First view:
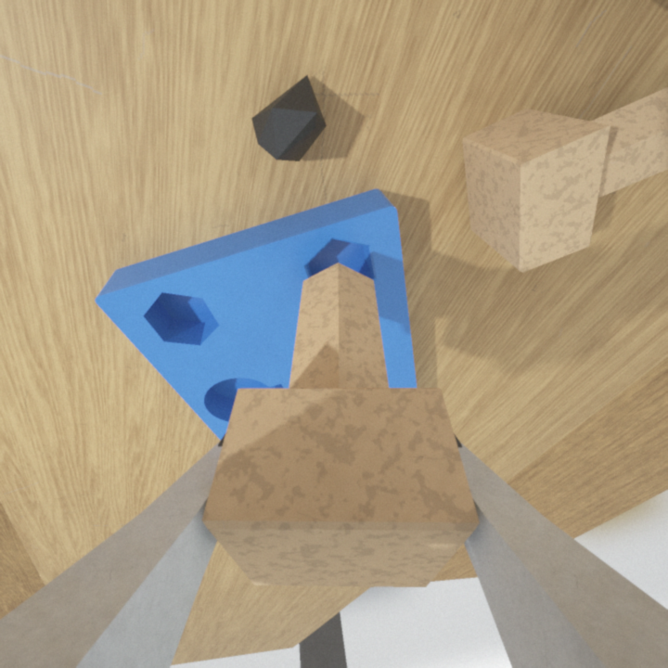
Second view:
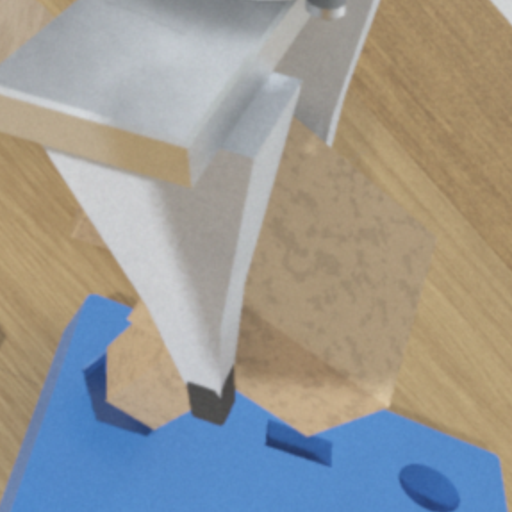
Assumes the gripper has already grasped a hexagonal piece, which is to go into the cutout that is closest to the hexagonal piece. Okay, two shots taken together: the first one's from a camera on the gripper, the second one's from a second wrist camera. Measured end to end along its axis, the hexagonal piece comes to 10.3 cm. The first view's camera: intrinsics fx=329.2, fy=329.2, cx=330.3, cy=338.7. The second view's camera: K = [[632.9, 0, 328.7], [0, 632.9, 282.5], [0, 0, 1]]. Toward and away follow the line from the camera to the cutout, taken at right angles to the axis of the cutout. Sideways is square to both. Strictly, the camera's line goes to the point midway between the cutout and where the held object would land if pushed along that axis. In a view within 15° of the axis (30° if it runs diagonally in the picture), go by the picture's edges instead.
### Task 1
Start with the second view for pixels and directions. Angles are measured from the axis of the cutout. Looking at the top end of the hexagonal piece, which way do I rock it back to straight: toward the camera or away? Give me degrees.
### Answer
Away from the camera, 9°
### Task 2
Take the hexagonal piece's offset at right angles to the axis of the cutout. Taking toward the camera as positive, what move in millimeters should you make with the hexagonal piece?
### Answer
-4 mm
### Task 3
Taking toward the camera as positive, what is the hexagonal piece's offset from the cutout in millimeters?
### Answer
4 mm
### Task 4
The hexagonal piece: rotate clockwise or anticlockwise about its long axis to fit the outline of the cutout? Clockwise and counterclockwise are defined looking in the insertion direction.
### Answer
anticlockwise
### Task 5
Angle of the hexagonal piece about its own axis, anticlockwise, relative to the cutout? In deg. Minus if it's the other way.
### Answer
-13
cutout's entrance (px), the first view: (341, 272)
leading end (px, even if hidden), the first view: (338, 295)
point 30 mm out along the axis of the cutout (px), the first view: (353, 307)
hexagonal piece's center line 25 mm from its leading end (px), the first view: (338, 332)
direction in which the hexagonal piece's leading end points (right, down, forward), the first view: [0.01, -0.69, 0.73]
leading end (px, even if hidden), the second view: (152, 376)
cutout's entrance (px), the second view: (134, 386)
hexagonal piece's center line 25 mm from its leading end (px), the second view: (183, 354)
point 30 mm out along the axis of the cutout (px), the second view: (170, 348)
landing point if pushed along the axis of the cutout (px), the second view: (131, 398)
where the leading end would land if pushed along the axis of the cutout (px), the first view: (332, 275)
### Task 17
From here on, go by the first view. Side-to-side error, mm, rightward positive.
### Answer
-5 mm
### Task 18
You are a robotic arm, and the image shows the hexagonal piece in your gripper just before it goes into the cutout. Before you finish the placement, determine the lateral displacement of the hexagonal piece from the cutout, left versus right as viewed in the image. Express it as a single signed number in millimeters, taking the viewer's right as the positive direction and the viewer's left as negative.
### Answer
-5 mm
